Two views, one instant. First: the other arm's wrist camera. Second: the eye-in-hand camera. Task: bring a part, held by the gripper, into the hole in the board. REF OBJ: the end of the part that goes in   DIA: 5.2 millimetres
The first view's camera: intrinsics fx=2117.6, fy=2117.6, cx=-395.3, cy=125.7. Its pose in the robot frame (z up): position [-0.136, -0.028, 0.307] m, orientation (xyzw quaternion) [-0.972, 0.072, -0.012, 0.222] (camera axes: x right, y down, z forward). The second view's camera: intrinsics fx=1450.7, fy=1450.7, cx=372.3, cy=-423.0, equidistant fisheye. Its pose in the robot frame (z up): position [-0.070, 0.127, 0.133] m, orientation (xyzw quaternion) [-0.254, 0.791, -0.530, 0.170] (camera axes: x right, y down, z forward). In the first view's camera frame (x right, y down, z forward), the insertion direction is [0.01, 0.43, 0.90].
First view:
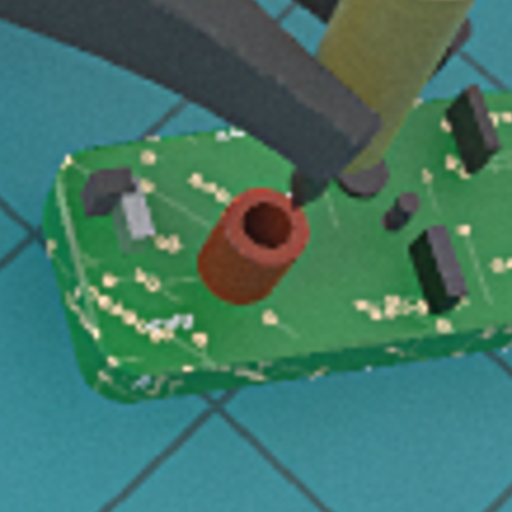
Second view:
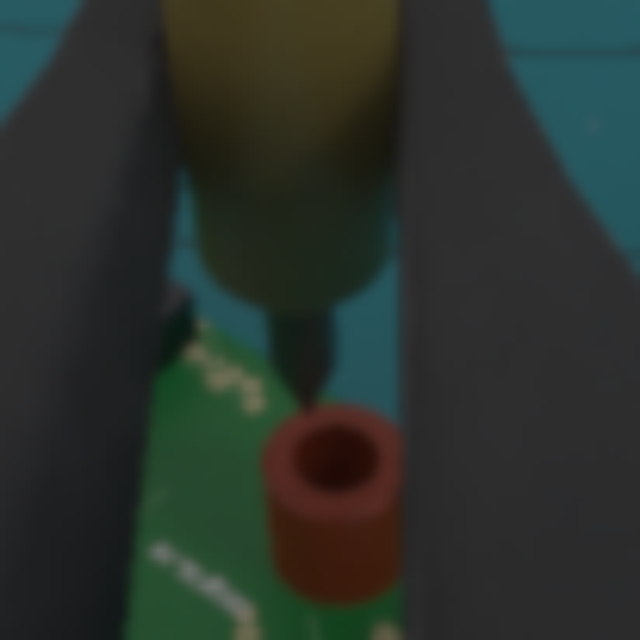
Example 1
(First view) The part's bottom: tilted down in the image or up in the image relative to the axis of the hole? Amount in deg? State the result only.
Down, 3 deg

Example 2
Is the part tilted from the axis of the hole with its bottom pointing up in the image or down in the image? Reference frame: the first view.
Down

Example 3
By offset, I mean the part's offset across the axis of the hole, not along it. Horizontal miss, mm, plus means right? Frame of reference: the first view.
2.6 mm

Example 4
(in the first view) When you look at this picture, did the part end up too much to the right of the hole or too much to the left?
right
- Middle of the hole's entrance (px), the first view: (267, 225)
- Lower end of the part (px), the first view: (294, 208)
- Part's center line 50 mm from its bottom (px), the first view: (393, 22)
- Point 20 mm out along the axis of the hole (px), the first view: (308, 166)
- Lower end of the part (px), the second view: (307, 410)
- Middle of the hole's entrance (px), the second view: (336, 458)
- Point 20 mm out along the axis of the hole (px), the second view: (331, 309)
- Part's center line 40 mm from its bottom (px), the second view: (284, 64)
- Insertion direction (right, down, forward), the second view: [0.00, 0.92, 0.38]
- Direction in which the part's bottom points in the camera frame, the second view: [0.00, 0.90, 0.44]
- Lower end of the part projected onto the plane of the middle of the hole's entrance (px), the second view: (309, 443)
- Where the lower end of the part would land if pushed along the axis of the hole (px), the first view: (284, 221)
